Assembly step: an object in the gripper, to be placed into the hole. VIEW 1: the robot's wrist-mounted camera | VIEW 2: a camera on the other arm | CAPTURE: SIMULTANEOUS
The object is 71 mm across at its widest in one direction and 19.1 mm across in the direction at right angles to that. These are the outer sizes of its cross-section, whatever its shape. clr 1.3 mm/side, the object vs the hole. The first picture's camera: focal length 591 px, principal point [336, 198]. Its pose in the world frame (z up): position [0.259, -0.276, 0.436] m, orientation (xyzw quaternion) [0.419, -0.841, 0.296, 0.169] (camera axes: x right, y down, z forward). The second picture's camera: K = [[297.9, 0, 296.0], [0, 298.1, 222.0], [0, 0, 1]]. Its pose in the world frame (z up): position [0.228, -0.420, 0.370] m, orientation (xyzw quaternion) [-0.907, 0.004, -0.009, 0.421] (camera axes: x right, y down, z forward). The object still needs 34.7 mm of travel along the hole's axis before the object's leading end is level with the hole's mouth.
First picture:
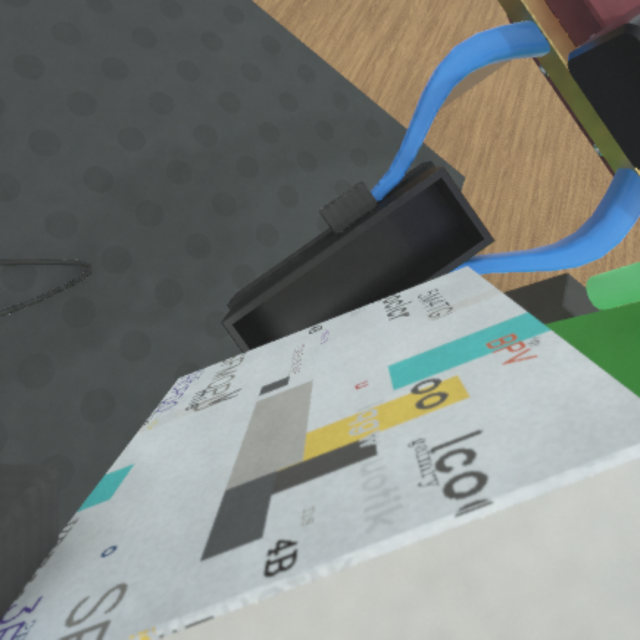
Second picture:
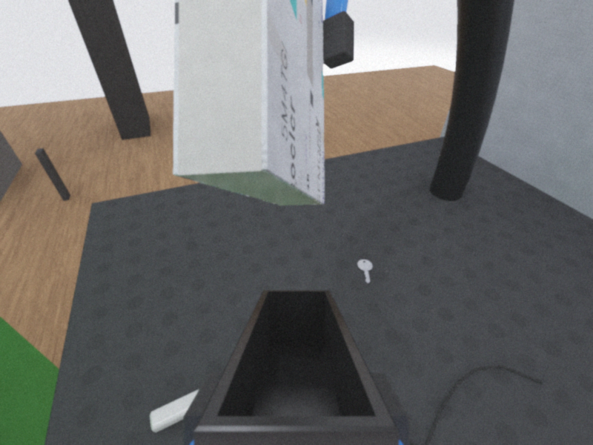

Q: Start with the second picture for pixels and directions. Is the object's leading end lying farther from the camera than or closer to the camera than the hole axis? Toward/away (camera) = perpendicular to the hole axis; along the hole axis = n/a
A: farther

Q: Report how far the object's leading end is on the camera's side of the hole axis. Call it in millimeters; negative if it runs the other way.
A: -12.4

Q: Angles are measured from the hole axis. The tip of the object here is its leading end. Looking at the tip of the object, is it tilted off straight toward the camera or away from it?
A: Toward

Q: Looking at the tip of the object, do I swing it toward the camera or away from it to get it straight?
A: Away

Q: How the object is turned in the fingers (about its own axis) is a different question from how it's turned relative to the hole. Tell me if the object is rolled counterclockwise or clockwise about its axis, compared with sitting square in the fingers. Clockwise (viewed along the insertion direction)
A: counterclockwise

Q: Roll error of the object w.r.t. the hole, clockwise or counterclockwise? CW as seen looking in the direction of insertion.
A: clockwise

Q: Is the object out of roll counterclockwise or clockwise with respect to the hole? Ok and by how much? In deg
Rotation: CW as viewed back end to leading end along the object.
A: 13.6° clockwise
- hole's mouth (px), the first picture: [358, 281]
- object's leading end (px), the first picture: [337, 360]
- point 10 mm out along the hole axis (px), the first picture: [360, 288]
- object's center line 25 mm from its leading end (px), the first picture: [337, 403]
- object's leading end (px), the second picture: [276, 195]
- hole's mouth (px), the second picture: [296, 324]
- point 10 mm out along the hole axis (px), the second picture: [296, 285]
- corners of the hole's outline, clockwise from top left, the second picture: [268, 291], [324, 291], [376, 416], [216, 416]
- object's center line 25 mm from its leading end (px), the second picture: [275, 112]
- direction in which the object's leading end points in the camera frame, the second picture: [0.00, 1.00, -0.03]
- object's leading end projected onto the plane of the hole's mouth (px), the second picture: [276, 310]
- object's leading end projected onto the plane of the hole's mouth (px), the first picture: [335, 323]
